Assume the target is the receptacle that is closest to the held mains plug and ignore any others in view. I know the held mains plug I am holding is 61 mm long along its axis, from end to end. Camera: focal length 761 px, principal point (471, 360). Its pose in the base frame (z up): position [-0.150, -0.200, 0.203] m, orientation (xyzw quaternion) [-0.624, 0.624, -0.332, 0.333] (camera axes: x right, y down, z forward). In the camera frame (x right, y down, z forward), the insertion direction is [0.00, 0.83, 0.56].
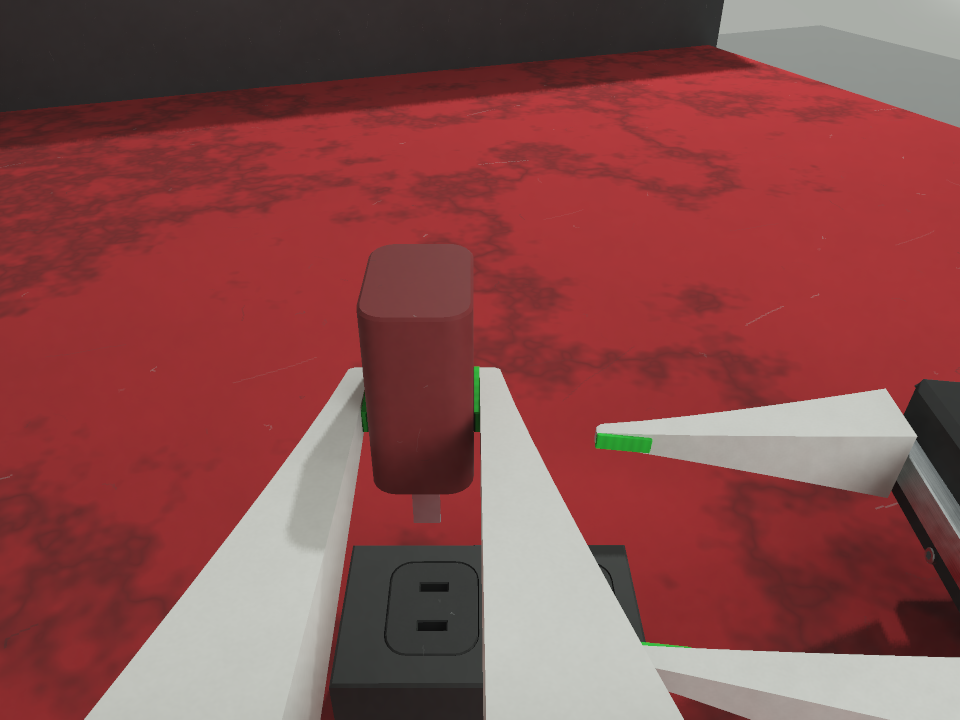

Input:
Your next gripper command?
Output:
It's lined up and straight, so guide it straight in.
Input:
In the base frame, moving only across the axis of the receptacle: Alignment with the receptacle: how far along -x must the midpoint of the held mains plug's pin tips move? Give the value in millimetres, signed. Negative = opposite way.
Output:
-0.4
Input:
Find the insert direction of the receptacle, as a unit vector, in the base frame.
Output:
[0.00, 0.00, -1.00]
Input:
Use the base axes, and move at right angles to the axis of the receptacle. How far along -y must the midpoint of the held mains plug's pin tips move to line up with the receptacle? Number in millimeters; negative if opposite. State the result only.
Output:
-0.1
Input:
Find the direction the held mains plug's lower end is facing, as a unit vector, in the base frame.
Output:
[0.00, 0.00, -1.00]
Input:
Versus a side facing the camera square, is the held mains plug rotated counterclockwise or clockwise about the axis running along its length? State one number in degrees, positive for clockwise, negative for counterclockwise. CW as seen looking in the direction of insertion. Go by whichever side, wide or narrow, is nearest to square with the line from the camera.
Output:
+4.6
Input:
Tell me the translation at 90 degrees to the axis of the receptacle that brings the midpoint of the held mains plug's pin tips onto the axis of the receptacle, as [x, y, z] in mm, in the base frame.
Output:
[0.4, 0.1, 0.0]
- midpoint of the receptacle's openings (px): (433, 605)
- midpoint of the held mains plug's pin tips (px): (428, 502)
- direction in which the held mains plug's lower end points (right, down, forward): [0.00, 0.83, 0.56]
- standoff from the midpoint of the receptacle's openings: 38.9 mm
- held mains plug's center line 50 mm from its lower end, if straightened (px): (420, 326)
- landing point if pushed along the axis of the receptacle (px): (433, 606)
